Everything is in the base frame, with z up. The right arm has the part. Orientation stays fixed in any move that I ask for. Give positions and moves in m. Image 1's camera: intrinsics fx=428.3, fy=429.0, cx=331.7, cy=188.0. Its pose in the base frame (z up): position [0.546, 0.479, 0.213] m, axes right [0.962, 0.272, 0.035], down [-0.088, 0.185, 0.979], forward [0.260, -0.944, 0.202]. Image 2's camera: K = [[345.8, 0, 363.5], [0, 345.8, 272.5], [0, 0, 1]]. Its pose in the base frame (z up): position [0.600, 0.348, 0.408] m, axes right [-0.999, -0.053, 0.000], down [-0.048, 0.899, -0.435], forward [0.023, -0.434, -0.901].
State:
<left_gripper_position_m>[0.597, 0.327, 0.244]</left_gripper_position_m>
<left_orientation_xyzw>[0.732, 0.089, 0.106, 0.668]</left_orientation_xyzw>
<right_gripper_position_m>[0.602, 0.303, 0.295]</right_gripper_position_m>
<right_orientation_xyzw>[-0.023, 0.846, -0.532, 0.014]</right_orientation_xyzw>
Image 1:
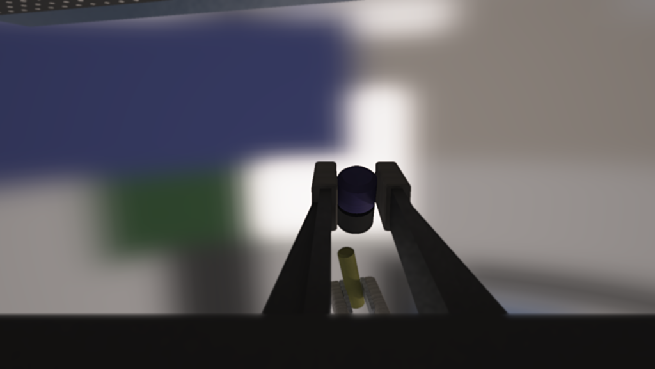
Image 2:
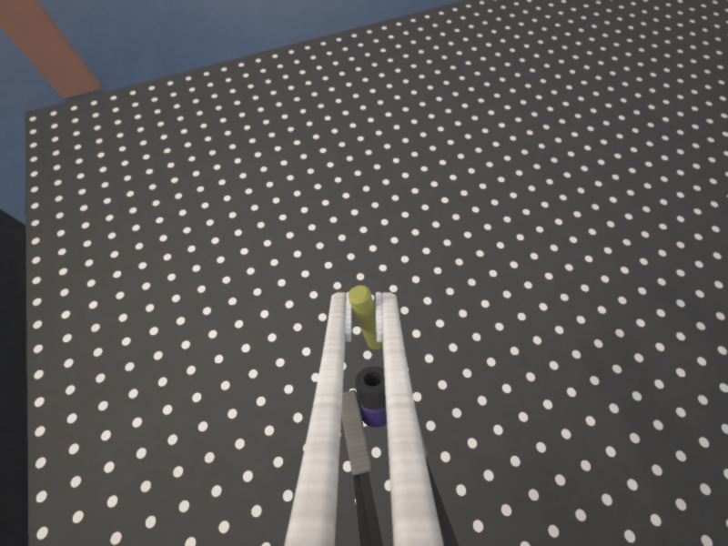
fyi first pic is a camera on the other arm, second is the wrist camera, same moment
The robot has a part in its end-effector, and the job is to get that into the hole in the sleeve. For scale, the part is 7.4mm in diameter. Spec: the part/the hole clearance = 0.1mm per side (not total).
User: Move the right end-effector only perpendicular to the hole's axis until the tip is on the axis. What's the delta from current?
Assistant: [0.003, 0.001, 0.000]
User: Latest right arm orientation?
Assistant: [-0.023, 0.846, -0.532, 0.014]
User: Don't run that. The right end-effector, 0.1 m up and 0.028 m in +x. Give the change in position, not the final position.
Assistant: [0.028, 0.000, 0.100]
